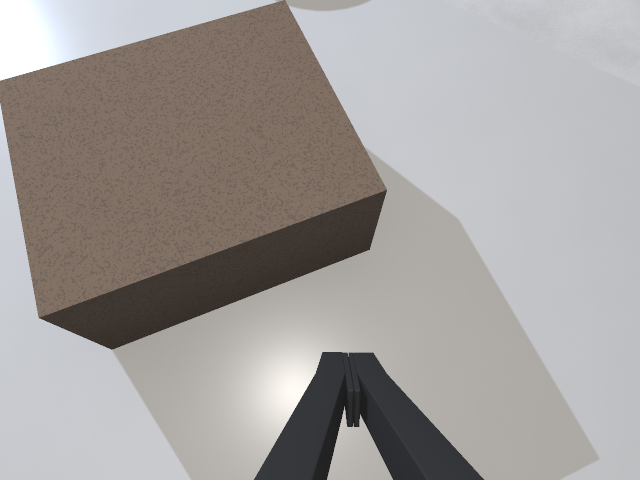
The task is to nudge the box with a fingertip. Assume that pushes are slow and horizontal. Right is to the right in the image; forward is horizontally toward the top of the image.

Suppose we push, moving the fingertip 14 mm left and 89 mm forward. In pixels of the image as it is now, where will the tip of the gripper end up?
(306, 134)

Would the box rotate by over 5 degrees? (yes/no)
yes

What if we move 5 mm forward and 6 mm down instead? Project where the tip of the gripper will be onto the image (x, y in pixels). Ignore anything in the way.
(346, 355)

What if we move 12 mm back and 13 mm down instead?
(345, 410)

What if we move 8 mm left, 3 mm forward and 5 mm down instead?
(321, 361)

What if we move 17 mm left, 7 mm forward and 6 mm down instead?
(295, 347)

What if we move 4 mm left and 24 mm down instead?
(331, 377)
